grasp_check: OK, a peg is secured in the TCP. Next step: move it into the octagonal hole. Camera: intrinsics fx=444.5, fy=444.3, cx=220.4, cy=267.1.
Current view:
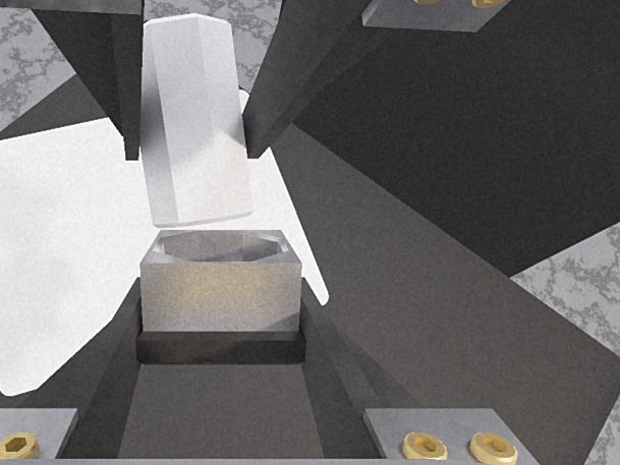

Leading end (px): (204, 221)
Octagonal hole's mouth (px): (220, 243)
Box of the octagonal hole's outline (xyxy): [158, 231, 283, 260]
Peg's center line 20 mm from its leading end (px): (193, 144)
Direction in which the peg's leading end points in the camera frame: [0.13, 0.98, 0.17]
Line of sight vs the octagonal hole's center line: 76 degrees
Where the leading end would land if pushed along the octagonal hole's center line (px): (204, 235)
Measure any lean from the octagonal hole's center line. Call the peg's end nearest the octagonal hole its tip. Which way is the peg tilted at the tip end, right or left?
Right
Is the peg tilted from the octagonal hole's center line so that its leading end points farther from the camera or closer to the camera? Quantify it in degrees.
7 degrees closer
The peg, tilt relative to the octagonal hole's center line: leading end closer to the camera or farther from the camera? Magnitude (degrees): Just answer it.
7 degrees closer
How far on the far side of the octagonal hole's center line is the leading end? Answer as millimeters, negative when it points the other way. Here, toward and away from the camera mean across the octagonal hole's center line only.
9.5
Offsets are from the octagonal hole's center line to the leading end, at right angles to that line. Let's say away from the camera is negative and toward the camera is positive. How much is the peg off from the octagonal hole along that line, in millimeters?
-9.5 mm
